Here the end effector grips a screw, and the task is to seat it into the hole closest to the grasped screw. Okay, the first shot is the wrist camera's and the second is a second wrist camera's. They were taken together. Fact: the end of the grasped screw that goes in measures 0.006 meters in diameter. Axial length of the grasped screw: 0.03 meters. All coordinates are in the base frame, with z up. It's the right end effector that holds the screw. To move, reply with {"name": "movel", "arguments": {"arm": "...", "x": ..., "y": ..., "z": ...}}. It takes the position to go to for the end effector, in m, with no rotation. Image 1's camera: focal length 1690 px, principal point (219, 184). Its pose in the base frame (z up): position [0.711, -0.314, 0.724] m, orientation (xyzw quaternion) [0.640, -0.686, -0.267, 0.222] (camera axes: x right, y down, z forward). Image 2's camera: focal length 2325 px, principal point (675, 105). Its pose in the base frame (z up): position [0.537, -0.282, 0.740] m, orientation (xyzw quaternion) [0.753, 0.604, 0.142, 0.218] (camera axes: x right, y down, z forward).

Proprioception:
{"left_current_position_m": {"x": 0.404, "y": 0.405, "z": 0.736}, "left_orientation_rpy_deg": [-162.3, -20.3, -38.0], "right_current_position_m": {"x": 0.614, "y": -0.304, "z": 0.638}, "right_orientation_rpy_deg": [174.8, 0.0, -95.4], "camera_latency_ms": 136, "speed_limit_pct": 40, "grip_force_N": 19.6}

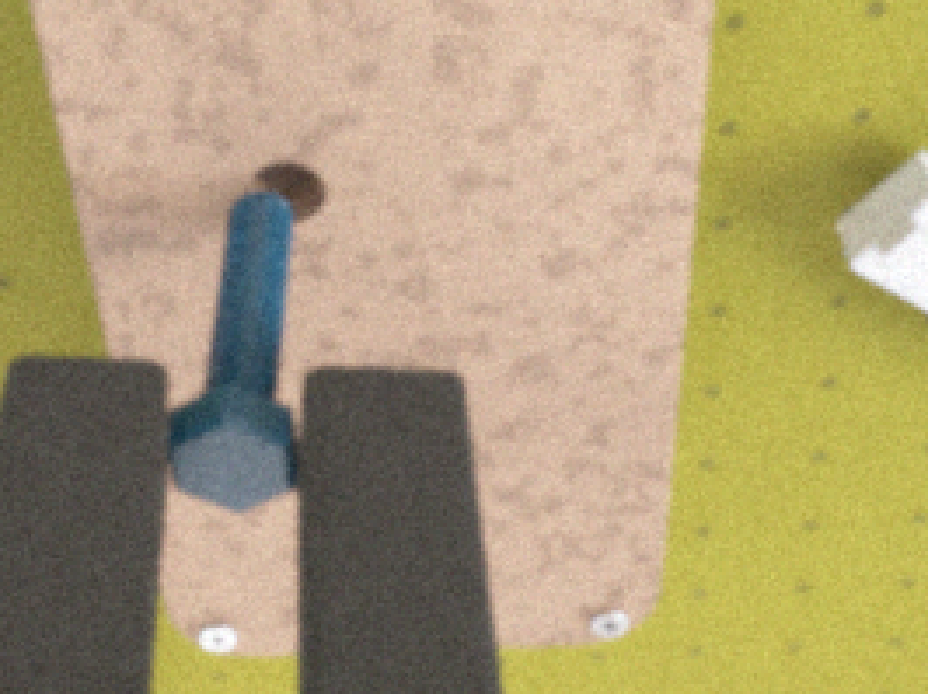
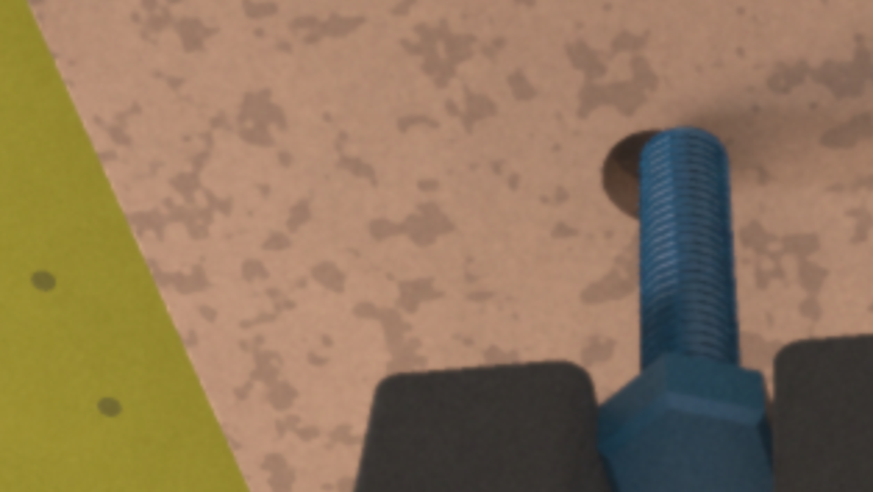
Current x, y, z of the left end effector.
{"x": 0.404, "y": 0.405, "z": 0.736}

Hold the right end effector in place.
{"name": "movel", "arguments": {"arm": "right", "x": 0.614, "y": -0.304, "z": 0.638}}

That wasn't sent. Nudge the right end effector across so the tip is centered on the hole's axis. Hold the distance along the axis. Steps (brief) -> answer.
Now at {"x": 0.614, "y": -0.304, "z": 0.638}
Move by {"x": 0.001, "y": -0.002, "z": 0.000}
x: 0.614 + 0.001 = 0.615
y: -0.304 - 0.002 = -0.306
z: 0.638 + 0.000 = 0.638
Answer: {"name": "movel", "arguments": {"arm": "right", "x": 0.615, "y": -0.306, "z": 0.638}}
